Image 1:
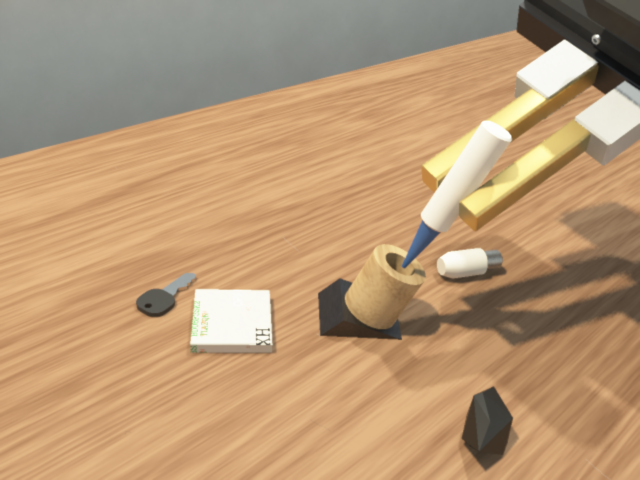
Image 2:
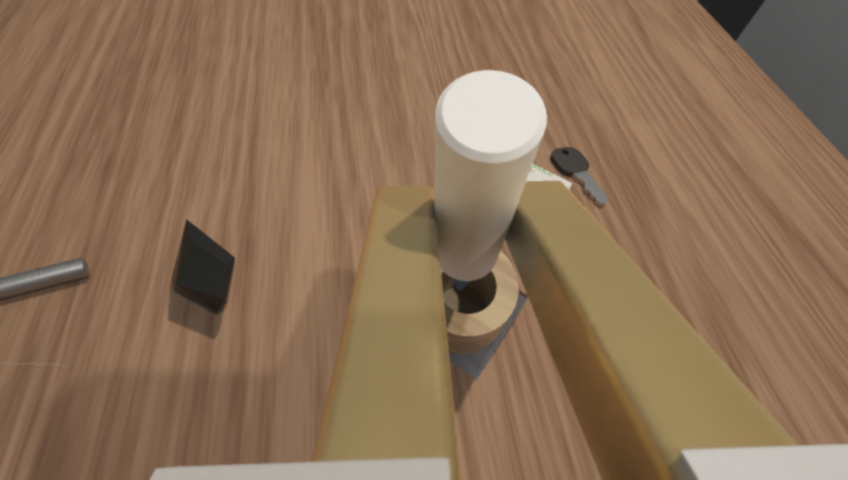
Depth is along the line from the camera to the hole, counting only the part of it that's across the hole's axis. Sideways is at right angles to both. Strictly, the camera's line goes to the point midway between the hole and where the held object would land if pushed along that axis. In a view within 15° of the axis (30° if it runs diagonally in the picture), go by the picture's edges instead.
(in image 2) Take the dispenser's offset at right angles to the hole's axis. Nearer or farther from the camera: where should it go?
farther
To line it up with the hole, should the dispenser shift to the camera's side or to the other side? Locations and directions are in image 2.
the other side
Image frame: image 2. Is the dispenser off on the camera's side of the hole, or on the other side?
the camera's side
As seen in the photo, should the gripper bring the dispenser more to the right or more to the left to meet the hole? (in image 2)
It should bring it more to the right.
